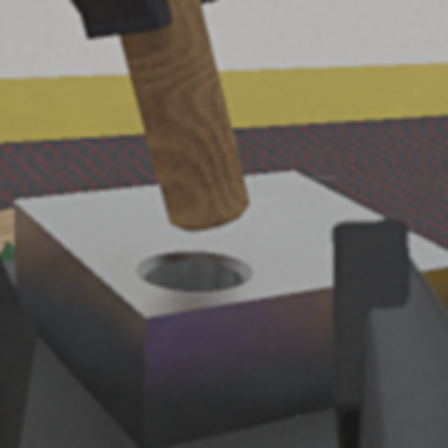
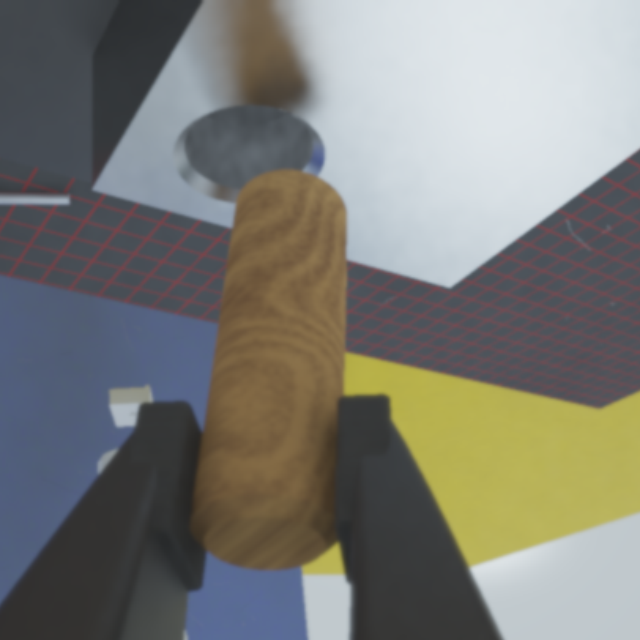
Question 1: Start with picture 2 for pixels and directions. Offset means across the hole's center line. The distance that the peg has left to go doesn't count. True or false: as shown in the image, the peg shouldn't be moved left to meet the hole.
False
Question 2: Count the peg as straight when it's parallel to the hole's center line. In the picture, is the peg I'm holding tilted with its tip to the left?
No
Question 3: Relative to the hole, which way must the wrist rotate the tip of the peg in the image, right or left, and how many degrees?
Left, 7 degrees
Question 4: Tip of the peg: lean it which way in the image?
Left
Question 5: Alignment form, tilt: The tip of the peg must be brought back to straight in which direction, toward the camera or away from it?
The tip must be brought back 14° toward the camera.
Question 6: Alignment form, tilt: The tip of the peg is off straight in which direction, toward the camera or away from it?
The tip is off straight by 14° away from the camera.
